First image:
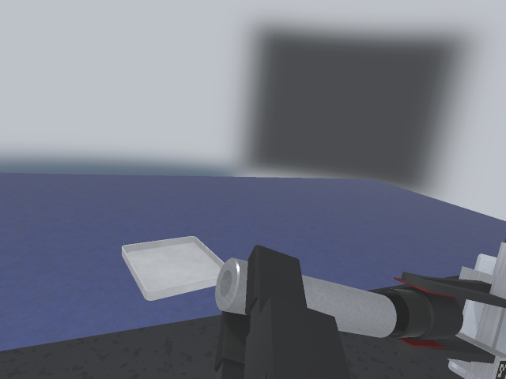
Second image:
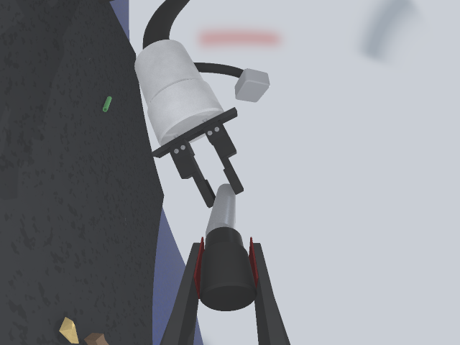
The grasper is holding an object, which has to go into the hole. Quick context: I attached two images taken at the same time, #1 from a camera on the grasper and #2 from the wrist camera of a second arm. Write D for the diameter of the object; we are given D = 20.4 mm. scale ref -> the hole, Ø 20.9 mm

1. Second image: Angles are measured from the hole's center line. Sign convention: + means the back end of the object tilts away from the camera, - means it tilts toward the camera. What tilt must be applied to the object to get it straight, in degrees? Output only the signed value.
-5

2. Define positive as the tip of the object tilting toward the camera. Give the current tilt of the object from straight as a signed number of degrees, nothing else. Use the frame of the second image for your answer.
5

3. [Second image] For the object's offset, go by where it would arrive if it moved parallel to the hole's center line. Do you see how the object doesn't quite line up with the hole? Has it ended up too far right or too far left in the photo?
It's ended up too far left.

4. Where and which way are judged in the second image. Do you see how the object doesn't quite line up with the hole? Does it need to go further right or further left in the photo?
It needs to go further right.

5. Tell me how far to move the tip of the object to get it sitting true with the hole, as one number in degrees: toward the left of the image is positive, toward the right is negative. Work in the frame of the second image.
-6°

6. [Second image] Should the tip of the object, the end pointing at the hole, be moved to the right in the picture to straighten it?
Yes

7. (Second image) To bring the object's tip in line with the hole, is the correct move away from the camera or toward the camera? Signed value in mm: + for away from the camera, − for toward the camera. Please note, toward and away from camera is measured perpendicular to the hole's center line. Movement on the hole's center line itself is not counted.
-1
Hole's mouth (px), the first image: (390, 312)
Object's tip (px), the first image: (379, 315)
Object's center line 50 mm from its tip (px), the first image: (299, 298)
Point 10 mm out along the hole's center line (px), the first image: (377, 312)
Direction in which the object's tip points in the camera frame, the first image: [0.86, 0.31, 0.41]
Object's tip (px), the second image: (220, 235)
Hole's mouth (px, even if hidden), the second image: (223, 241)
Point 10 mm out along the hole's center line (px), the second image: (222, 232)
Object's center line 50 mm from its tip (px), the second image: (224, 205)
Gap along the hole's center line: 7 mm
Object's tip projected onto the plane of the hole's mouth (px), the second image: (220, 242)
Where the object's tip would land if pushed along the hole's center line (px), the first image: (388, 315)

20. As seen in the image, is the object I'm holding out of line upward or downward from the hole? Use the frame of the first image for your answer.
downward

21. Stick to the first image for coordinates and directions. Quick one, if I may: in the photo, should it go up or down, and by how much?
Up, 1 mm

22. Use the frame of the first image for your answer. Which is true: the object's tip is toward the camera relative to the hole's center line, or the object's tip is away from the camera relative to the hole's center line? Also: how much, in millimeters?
Away, 1 mm

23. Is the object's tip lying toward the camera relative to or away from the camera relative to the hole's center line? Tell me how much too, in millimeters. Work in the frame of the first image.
Away, 1 mm
